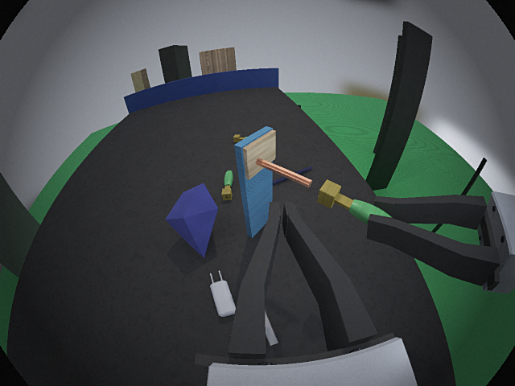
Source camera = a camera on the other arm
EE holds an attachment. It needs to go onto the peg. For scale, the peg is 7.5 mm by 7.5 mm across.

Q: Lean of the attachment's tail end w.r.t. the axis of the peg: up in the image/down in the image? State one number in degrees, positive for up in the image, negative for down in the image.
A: -1
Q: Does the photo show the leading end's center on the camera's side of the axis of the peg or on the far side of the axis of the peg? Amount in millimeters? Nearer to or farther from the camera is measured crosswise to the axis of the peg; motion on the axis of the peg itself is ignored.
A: Unclear from this view: somewhere between 3 mm to the camera's side and 13 mm to the far side. A closer look or another angle would help.
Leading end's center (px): (321, 190)
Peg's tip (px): (310, 184)
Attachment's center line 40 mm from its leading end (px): (360, 209)
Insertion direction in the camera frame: [-0.78, -0.41, 0.47]
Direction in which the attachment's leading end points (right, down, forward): [-0.77, -0.42, 0.48]
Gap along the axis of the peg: 12 mm
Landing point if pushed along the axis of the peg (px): (310, 185)
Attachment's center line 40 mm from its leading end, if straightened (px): (360, 209)
